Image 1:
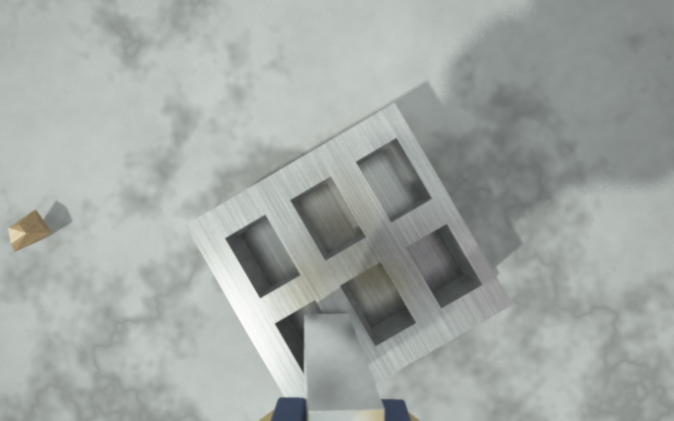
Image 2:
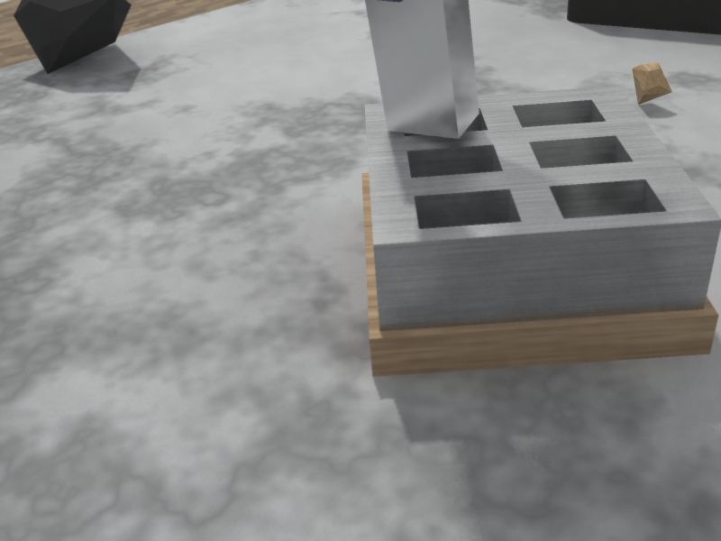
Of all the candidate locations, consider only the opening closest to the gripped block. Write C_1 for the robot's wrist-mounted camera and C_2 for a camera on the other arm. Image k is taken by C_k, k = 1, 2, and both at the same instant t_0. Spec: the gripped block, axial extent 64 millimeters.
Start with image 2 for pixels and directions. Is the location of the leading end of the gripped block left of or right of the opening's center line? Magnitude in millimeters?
3.2 mm left
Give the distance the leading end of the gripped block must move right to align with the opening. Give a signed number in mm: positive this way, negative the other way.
+3.2
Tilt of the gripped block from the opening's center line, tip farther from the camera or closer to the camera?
Farther
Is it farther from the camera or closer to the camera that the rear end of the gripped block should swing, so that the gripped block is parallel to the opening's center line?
Farther
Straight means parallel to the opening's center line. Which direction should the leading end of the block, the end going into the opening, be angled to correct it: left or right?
left
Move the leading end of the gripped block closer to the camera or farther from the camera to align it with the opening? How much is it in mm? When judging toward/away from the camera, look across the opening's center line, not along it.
4.3 mm farther
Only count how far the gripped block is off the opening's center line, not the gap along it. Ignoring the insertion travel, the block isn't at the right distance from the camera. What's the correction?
Move it farther from the camera.
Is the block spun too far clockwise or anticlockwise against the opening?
clockwise
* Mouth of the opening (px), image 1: (312, 342)
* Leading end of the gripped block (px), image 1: (326, 346)
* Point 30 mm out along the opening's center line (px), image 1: (304, 375)
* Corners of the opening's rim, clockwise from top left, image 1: (274, 323), (315, 299), (350, 360), (309, 384)
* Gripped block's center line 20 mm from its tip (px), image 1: (330, 371)
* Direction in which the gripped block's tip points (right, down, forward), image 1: [-0.09, -0.06, 0.99]
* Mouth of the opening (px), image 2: (443, 121)
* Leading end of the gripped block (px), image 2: (433, 122)
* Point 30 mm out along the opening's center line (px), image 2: (441, 29)
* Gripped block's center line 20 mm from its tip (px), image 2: (425, 64)
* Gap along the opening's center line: 1.7 mm
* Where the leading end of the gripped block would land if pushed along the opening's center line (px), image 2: (433, 127)
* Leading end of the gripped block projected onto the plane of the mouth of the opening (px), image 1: (326, 345)
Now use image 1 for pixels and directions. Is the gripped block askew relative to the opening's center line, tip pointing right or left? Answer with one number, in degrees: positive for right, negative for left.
-7
